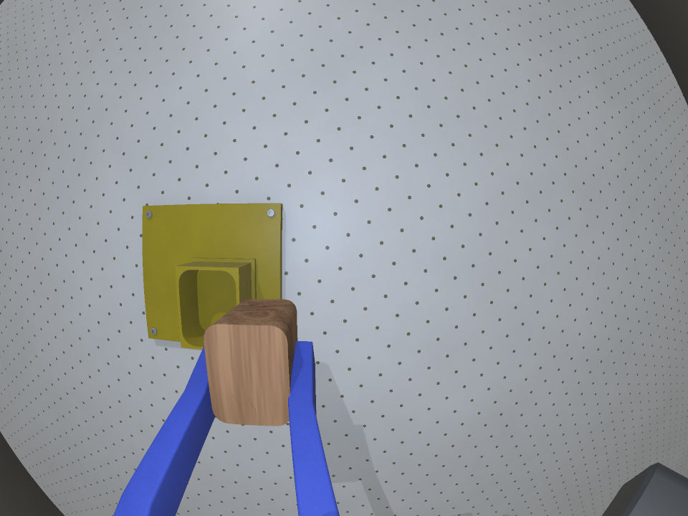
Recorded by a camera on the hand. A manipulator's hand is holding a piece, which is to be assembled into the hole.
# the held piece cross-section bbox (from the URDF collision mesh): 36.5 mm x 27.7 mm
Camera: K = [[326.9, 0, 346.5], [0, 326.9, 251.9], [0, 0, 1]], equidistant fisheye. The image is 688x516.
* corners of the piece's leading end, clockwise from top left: (237, 298), (296, 299), (298, 373), (242, 372)
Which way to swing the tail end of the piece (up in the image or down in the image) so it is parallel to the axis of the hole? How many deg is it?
down, 2°
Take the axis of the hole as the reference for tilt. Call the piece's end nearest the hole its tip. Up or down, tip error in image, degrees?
Down 2°
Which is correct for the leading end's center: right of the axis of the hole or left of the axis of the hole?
right
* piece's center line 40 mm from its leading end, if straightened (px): (247, 372)
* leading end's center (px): (268, 337)
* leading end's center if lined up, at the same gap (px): (201, 313)
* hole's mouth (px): (207, 310)
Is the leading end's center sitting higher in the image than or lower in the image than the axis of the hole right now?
lower
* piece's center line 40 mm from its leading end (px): (252, 369)
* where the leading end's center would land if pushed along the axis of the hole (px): (271, 332)
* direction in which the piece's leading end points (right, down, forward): [-0.09, -0.03, 1.00]
